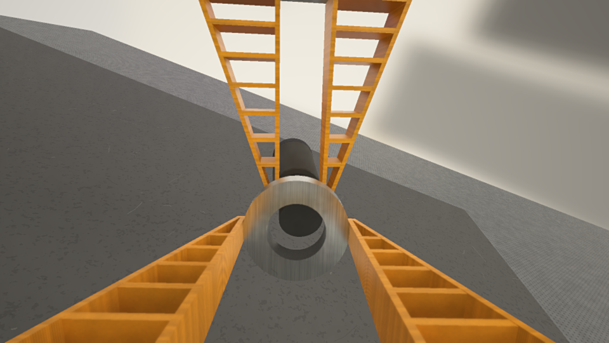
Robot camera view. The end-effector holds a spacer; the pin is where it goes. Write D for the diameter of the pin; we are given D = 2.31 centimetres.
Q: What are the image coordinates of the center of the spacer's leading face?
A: (296, 223)
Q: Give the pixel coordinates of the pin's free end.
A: (300, 219)
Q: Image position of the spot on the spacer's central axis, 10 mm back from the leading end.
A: (296, 231)
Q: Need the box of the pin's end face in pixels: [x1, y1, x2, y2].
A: [279, 201, 322, 236]
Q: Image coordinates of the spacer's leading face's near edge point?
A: (291, 175)
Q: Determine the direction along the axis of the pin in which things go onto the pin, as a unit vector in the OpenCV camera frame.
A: [-0.09, -0.45, 0.89]
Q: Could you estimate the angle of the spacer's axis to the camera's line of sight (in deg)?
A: 22
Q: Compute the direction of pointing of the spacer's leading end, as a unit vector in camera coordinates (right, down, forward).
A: [-0.02, -0.19, 0.98]
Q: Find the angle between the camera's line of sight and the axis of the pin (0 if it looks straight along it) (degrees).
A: 37
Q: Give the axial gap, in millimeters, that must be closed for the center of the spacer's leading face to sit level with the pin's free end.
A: 6.9 mm
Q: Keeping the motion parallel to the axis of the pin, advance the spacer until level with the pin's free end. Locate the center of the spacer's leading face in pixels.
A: (295, 215)
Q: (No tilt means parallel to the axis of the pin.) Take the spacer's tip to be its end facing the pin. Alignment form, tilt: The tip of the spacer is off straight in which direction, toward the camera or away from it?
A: The tip is off straight by 16° away from the camera.
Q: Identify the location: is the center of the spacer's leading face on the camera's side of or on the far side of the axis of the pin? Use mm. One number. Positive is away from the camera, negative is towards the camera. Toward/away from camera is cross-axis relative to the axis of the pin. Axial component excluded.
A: -2.8
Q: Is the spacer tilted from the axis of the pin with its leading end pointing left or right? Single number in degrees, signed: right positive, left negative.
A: +3
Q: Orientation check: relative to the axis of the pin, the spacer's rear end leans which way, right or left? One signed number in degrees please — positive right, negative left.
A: -3
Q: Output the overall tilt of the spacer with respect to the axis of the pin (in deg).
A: 16
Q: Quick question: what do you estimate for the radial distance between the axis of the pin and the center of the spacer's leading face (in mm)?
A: 3.8
